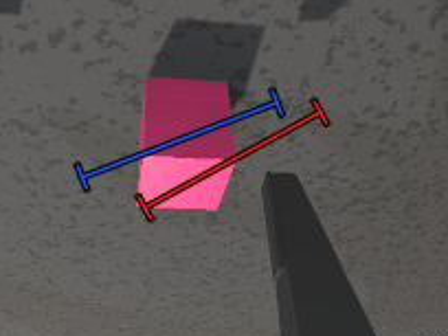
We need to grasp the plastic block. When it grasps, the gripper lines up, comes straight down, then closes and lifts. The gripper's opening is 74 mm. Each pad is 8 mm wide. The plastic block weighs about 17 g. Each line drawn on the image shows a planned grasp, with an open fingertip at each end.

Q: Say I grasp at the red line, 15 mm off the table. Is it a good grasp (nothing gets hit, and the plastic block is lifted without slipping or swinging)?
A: No.
